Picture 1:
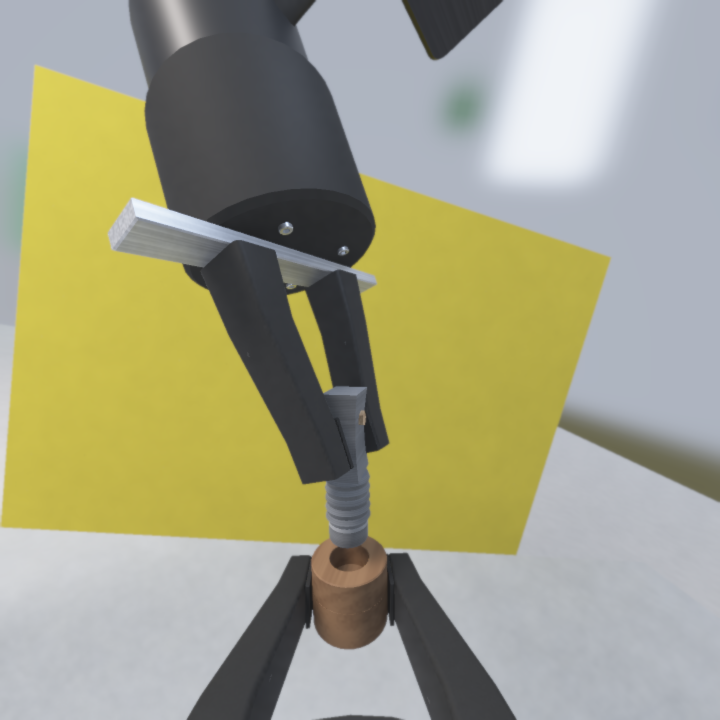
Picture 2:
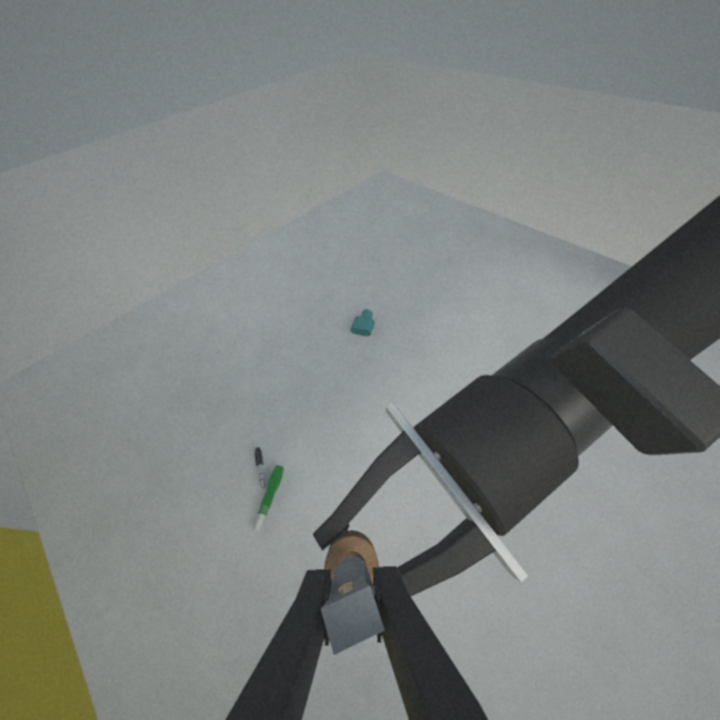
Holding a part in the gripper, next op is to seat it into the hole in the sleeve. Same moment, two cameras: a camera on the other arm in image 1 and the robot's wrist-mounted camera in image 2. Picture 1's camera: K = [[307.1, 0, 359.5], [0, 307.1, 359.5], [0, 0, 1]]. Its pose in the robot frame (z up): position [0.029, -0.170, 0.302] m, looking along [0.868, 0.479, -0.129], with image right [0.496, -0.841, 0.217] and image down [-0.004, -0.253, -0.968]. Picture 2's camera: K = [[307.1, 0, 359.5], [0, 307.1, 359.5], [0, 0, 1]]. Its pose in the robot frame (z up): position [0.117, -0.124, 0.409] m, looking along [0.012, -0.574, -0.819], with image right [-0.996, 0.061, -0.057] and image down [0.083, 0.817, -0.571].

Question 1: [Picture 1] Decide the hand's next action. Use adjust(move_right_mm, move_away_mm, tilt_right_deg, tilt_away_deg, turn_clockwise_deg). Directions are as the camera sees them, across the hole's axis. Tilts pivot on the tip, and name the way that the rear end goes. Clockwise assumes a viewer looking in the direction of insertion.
adjust(0.0, 0.0, 0, 0, 0)
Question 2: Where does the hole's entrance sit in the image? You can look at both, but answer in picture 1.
(349, 556)
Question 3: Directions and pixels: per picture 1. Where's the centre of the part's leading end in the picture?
(348, 535)
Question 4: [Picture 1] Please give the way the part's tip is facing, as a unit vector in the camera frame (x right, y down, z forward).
[0.02, 1.00, 0.07]
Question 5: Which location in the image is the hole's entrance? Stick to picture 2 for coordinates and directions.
(351, 567)
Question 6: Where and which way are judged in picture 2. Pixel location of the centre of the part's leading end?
(351, 572)
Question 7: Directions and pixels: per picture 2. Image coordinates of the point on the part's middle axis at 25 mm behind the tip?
(351, 587)
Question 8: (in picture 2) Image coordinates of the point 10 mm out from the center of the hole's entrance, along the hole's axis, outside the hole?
(351, 573)
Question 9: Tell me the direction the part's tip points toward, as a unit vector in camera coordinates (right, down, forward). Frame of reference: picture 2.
[-0.03, 0.37, 0.93]
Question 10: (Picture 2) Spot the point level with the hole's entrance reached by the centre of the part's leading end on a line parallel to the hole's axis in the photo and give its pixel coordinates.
(351, 567)
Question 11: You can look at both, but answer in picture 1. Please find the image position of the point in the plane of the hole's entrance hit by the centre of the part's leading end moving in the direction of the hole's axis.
(349, 556)
